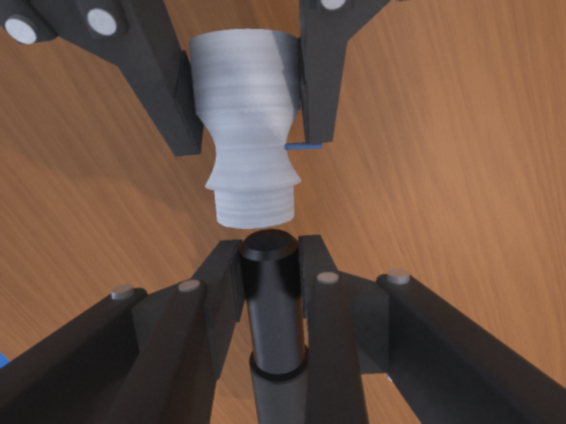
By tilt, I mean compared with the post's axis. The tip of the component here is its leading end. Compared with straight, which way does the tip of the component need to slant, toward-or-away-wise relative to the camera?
Away from the camera
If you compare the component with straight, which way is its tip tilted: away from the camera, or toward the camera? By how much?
Toward the camera, 9 degrees
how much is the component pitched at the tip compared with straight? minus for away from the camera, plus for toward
+9°
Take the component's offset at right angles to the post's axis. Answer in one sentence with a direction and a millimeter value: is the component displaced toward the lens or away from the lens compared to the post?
It is displaced 2 mm away from the lens.
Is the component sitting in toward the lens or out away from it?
out
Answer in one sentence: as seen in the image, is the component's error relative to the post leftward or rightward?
Its error is leftward.
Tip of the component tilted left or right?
Left
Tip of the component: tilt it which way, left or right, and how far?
2° to the right
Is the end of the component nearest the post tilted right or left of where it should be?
left
